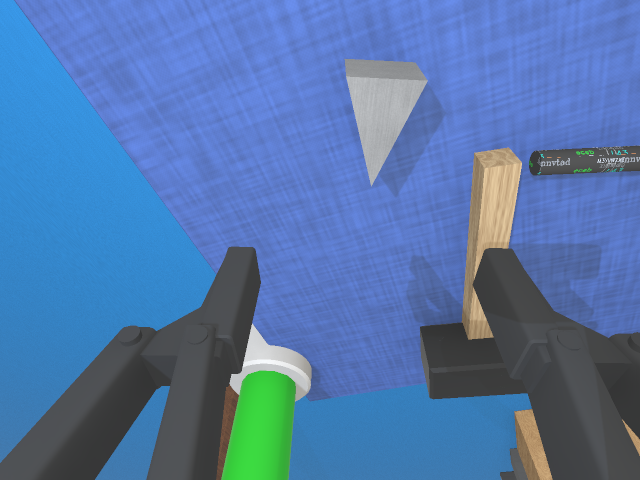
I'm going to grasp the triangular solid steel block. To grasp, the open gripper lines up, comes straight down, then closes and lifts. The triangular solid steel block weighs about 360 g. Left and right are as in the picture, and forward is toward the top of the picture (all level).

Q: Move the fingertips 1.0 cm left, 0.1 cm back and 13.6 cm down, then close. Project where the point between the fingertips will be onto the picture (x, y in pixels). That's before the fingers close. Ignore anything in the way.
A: (334, 109)

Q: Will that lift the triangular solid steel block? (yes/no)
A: no
